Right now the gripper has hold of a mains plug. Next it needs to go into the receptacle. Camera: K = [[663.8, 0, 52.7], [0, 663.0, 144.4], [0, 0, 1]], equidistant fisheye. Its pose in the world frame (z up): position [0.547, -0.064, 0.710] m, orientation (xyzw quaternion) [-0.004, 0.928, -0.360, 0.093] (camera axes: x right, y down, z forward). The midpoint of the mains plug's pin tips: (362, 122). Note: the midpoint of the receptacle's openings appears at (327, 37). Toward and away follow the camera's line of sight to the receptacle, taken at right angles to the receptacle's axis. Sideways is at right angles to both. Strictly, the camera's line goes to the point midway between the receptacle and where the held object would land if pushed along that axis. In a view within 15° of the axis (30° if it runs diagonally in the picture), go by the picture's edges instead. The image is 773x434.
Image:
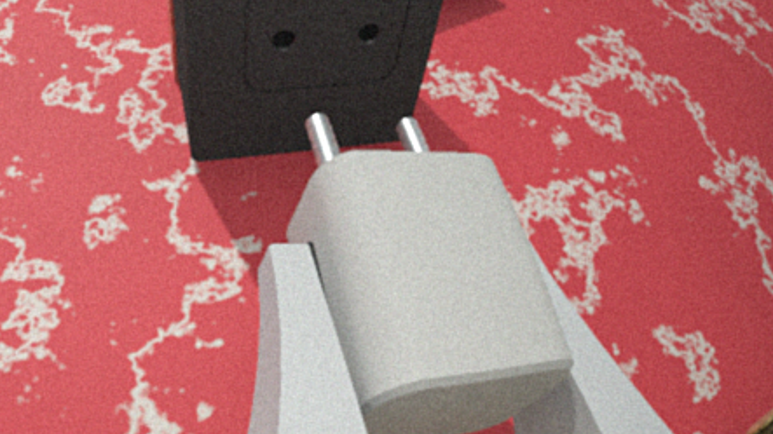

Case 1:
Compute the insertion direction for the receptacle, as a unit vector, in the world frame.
[0.05, -1.00, 0.00]
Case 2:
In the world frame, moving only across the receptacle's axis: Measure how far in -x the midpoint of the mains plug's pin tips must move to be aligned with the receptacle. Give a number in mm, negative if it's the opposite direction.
-1
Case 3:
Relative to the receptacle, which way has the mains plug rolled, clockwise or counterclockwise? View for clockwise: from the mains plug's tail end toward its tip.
Clockwise
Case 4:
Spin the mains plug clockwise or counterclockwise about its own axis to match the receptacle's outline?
Counterclockwise
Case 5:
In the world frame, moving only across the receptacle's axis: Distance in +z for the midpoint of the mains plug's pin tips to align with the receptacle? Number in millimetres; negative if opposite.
1
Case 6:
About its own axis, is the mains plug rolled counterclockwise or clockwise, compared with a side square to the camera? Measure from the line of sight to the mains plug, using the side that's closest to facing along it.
Clockwise
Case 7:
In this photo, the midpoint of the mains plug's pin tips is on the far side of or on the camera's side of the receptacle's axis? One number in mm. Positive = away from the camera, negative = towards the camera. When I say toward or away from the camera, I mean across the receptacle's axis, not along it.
1
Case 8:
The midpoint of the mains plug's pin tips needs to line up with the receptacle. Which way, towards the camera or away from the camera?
Towards
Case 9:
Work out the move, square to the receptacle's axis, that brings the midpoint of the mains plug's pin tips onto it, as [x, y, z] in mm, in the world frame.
[0.6, 0.0, 1.2]
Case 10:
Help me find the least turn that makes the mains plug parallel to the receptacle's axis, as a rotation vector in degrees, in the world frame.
[0, 0, 0]
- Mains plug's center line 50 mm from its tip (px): (443, 374)
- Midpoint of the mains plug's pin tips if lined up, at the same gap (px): (360, 118)
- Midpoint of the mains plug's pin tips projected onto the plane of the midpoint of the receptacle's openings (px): (329, 41)
